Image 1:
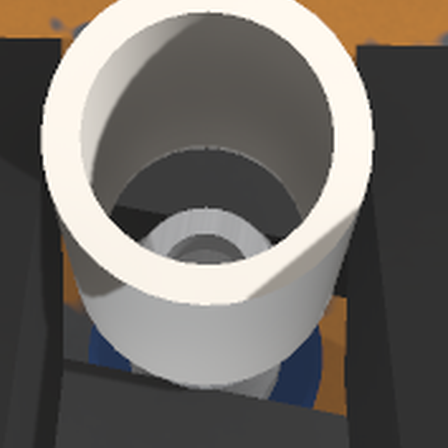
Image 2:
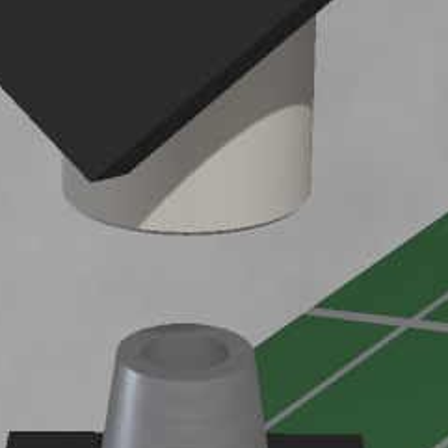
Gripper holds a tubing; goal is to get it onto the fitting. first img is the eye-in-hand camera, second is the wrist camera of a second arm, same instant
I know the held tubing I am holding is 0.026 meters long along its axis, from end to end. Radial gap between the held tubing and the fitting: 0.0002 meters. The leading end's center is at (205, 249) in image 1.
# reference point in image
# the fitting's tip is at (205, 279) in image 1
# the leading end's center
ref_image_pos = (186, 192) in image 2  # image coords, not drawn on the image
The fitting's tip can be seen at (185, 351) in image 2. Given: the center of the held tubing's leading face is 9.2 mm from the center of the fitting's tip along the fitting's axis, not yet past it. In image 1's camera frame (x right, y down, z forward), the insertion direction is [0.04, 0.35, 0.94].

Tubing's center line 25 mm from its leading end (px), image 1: (206, 142)
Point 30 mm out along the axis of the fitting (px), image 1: (205, 164)
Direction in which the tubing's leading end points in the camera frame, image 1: [0.03, 0.35, 0.94]
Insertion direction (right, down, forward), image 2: [0.01, 0.93, 0.37]
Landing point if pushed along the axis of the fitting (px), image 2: (185, 351)
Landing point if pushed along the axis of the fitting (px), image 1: (205, 279)

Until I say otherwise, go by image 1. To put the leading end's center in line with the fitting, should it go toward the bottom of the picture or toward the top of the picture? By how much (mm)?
0 mm

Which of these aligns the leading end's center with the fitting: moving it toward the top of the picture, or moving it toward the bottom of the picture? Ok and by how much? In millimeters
0 mm

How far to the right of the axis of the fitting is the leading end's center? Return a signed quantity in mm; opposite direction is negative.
0
